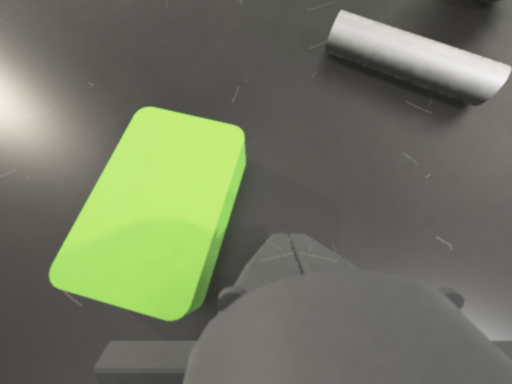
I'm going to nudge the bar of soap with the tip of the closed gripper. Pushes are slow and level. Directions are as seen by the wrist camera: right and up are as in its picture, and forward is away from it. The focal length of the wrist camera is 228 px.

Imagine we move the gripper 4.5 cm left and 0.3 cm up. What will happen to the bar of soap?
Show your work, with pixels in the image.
The push goes from [287, 243] to [175, 235].
In the image, it goes mostly left.
The center of mass is at [168, 204].
The push's line passes below the center of mass.
Pushing left, below the center of mass, turns it clockwise.
Answer: It slides, and turns clockwise by about 25° (seen from above).

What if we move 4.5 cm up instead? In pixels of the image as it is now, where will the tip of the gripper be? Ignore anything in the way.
[287, 129]

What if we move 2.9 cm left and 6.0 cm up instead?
[213, 92]
